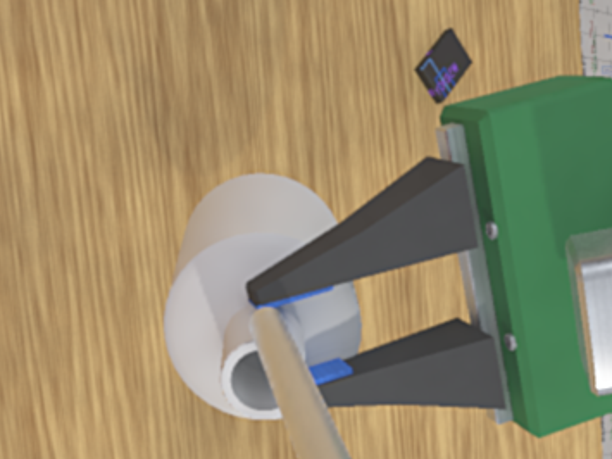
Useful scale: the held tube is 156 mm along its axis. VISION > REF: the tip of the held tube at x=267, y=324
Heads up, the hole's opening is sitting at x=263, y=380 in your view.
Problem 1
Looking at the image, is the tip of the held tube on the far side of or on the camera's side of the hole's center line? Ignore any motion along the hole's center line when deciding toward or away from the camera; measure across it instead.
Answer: Camera's side
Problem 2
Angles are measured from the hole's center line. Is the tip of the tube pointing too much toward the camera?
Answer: No
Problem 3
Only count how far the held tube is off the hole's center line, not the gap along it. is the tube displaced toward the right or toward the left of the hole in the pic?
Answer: toward the right
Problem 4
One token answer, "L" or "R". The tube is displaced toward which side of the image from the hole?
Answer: R
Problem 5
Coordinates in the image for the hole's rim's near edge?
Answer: x=263, y=349
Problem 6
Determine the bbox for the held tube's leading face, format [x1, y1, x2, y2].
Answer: [249, 307, 284, 341]
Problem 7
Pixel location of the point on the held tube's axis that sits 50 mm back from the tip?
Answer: x=295, y=391
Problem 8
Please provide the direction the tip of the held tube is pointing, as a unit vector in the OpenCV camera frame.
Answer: [-0.24, -0.41, 0.88]
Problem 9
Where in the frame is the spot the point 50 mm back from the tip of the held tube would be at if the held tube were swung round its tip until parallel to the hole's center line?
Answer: x=267, y=400
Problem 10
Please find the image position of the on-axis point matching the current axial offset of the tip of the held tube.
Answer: x=263, y=383
